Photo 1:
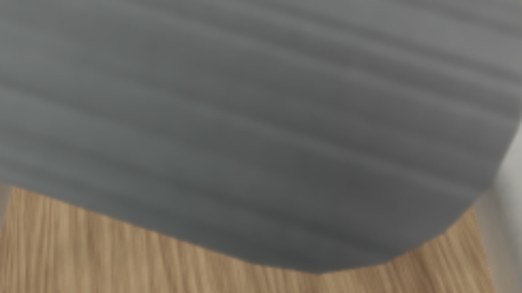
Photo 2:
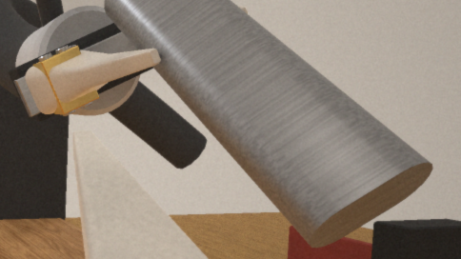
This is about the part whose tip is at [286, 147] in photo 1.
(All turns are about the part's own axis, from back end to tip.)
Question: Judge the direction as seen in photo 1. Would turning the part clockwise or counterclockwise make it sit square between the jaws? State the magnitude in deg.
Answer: 20° counterclockwise

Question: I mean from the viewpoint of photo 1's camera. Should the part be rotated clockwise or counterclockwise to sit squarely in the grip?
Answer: Counterclockwise

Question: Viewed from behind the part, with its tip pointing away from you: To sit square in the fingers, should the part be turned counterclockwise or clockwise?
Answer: Counterclockwise

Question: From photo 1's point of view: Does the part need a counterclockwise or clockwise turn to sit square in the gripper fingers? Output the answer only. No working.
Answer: Counterclockwise
